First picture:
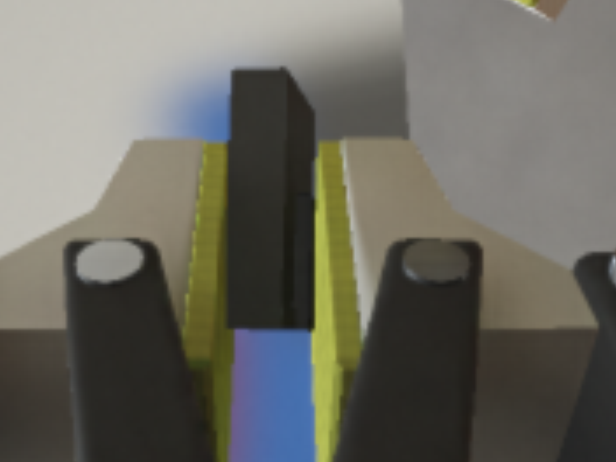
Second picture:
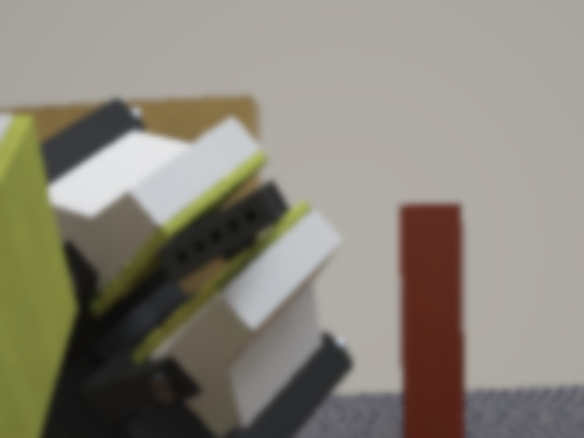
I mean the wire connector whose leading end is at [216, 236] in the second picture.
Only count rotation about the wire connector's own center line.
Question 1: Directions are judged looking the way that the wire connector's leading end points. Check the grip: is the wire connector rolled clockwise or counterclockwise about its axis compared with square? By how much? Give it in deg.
counterclockwise, 11.1°
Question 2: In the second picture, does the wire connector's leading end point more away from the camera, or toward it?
toward
